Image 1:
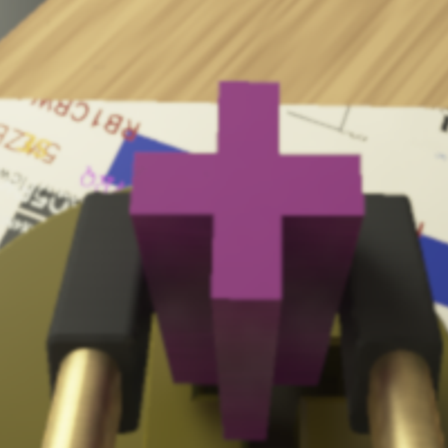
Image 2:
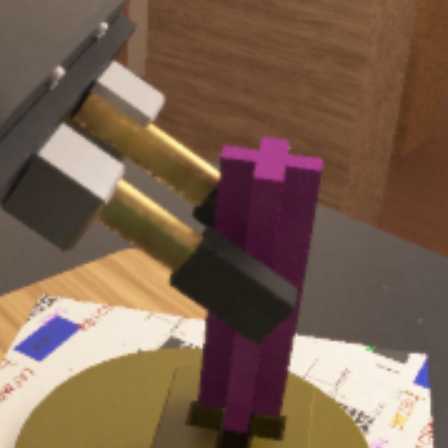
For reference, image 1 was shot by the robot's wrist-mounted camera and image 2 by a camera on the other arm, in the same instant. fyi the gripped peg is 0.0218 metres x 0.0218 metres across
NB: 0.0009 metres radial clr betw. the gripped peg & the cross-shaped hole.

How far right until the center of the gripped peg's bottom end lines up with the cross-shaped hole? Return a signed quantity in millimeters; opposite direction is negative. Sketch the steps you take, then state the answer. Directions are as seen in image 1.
Leading end at (245, 363), cross-shaped hole at (275, 368)
Gap along the axis ≈ 2.2 mm
Pushed straight in, it lands at (245, 366)
Its miss has a component of 29.5 px left
Scale that way ≈ 6.44 px/mm
Offset = 29.5 / 6.44 = 4.6 mm
=> 4.6
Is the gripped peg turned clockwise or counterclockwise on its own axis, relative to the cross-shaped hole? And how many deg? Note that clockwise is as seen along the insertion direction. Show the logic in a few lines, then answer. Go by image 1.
Across its leading end, its midline runs from (174, 363) to (316, 363)
Matched to the cross-shaped hole, that would run from (174, 362) to (316, 364)
So it's rolled about 1° counterclockwise
=> Counterclockwise, 1°
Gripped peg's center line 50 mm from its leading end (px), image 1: (246, 255)
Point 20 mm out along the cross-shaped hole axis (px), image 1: (278, 333)
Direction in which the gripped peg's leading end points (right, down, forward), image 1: [-0.03, 0.55, 0.83]
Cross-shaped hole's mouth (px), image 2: (236, 420)
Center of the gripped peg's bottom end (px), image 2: (240, 403)
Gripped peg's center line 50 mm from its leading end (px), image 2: (262, 239)
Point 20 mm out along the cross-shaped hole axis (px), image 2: (244, 361)
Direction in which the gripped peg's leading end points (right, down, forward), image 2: [-0.04, 0.83, 0.55]
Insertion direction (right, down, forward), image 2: [-0.04, 0.83, 0.55]
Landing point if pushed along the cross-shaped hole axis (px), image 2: (239, 409)
